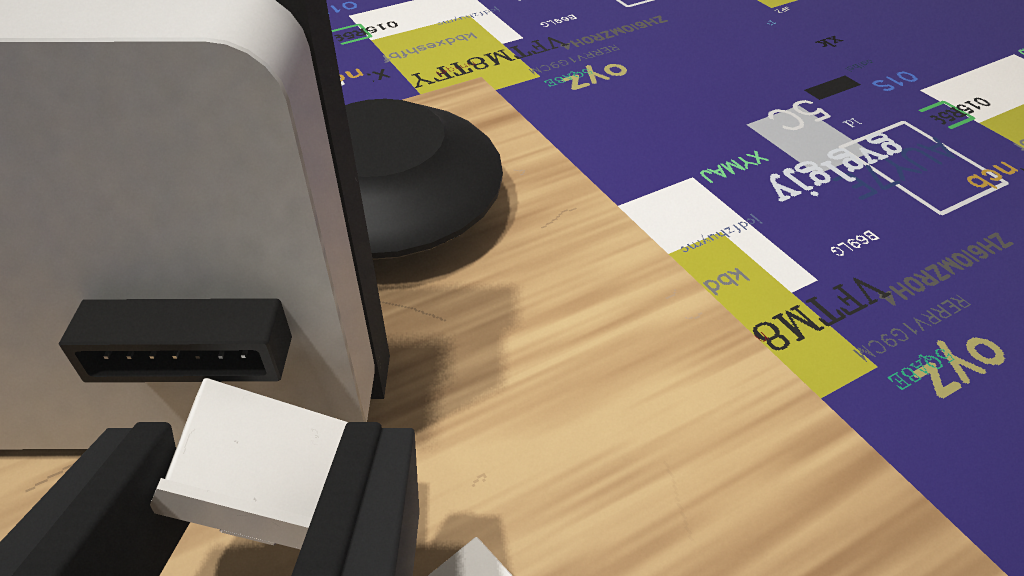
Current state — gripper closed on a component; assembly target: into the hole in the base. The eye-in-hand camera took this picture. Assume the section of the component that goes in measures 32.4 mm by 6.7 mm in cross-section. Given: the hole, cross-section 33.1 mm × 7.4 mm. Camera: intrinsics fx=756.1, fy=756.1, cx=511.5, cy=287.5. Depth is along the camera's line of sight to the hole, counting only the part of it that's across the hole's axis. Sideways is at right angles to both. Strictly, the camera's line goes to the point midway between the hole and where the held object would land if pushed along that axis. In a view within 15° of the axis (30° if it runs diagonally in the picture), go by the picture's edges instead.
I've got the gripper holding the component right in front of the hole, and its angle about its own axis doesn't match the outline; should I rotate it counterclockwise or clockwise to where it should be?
Rotate it 29° counterclockwise.
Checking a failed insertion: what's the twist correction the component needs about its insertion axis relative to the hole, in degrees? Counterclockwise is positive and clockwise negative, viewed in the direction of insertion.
29°
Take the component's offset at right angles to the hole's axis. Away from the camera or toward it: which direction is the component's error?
Away from the camera.
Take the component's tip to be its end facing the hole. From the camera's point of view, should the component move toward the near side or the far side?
Toward the near side.
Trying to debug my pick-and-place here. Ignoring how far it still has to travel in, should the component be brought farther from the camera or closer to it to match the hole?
Closer
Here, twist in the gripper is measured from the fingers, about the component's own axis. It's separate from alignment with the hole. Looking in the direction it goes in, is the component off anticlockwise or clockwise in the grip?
clockwise
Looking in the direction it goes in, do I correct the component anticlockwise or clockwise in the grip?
anticlockwise
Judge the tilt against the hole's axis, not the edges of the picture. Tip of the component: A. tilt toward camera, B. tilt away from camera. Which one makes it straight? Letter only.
A
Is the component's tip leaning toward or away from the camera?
It's leaning away from the camera.
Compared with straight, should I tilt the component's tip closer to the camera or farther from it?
Closer to the camera.
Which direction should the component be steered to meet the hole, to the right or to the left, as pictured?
It should be steered to the left.
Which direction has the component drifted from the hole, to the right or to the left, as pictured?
It has drifted to the right.
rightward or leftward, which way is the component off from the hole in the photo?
rightward
